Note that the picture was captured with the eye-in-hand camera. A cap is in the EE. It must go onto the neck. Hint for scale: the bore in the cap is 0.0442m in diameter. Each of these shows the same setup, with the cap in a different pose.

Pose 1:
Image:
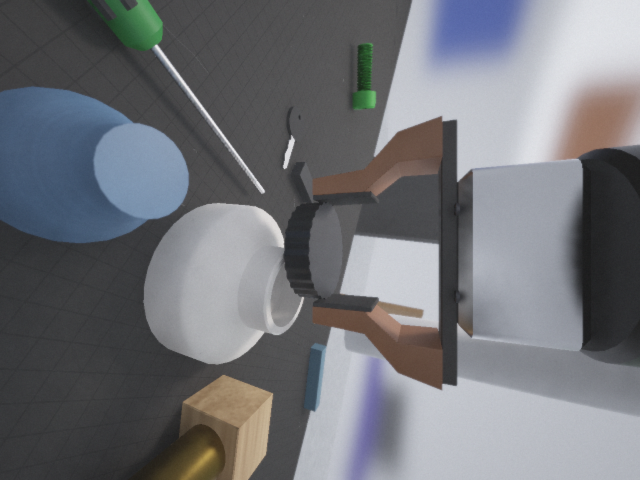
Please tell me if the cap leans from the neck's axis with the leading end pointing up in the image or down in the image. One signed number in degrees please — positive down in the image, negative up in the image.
6

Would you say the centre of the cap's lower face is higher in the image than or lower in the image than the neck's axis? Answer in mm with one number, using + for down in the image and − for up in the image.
-22.5

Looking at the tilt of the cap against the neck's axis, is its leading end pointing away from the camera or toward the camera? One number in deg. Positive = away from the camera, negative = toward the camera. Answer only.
2
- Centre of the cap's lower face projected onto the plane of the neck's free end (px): (302, 249)

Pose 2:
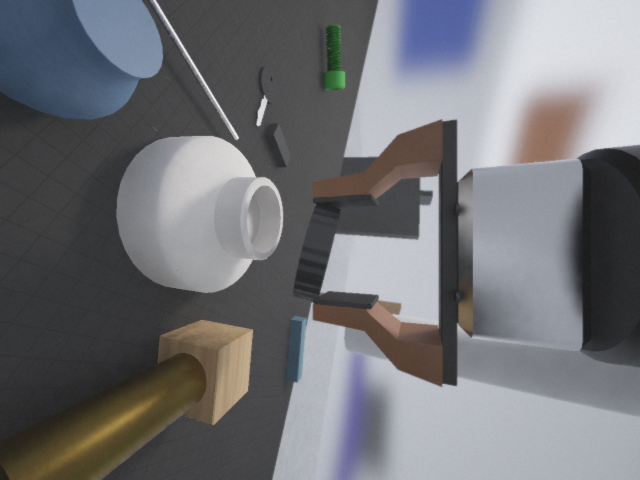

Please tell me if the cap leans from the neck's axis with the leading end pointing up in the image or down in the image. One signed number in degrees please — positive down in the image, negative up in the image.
-10

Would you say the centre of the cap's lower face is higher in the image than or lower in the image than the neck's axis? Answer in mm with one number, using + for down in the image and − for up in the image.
14.0

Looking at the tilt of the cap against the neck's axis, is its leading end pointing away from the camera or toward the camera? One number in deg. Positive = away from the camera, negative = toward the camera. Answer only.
-14
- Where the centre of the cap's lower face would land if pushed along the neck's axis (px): (269, 246)

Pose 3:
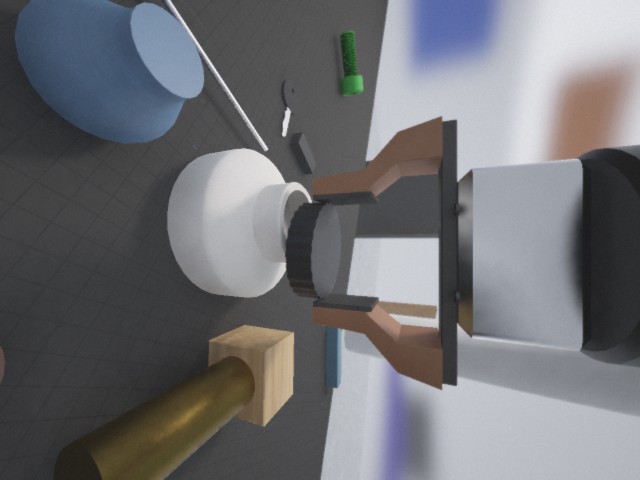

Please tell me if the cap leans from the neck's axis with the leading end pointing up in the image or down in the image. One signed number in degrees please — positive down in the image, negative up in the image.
-3

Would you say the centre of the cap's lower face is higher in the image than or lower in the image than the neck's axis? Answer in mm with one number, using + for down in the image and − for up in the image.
14.0

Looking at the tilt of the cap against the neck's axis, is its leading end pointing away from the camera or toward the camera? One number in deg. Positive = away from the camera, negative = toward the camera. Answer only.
-2
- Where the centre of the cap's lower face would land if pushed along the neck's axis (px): (300, 249)
